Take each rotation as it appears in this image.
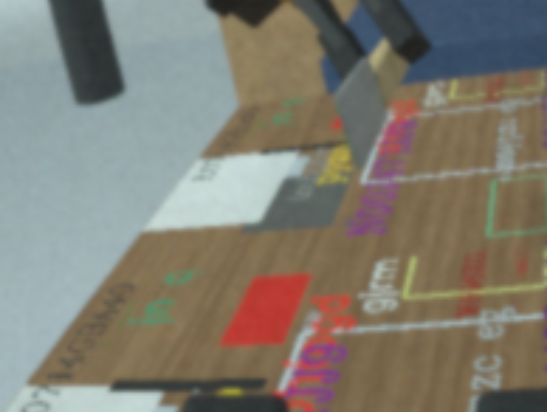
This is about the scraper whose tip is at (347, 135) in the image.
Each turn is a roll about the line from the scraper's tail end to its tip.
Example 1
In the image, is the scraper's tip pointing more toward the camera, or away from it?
Toward
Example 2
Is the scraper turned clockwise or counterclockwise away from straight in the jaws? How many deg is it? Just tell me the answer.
Clockwise, 26°
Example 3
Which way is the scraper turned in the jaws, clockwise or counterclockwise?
Clockwise
